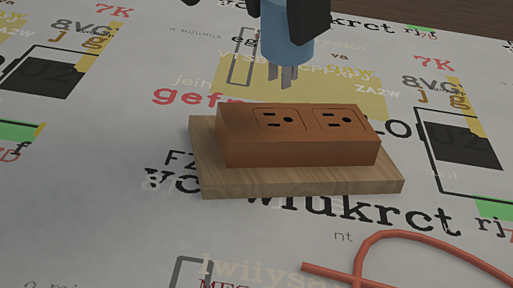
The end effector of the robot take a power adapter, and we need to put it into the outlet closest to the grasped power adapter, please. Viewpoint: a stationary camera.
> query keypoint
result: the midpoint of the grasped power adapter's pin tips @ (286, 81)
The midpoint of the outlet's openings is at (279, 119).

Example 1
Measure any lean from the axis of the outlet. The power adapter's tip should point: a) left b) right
a

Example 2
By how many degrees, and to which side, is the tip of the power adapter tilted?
8° to the right

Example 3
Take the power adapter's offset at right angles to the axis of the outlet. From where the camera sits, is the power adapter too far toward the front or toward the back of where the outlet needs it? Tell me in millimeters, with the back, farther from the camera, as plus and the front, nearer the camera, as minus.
-3 mm

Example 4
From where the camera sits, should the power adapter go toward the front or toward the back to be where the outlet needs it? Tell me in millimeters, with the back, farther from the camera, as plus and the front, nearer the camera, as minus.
+3 mm

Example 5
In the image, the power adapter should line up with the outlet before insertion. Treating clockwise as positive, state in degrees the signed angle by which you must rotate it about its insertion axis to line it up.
+24°

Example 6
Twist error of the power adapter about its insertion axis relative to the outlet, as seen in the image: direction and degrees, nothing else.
counterclockwise 24°

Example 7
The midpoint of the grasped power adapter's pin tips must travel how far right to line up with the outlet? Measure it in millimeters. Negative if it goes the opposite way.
0

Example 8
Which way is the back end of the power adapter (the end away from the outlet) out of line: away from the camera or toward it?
Toward it
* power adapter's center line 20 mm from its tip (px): (287, 51)
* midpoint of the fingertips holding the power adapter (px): (287, 20)
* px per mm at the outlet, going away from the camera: 0.8
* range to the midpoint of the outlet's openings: 35.8 cm
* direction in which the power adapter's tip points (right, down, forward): [0.00, 0.82, 0.58]
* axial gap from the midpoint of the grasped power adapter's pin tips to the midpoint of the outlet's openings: 29 mm
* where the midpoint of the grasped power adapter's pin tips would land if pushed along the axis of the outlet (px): (278, 122)
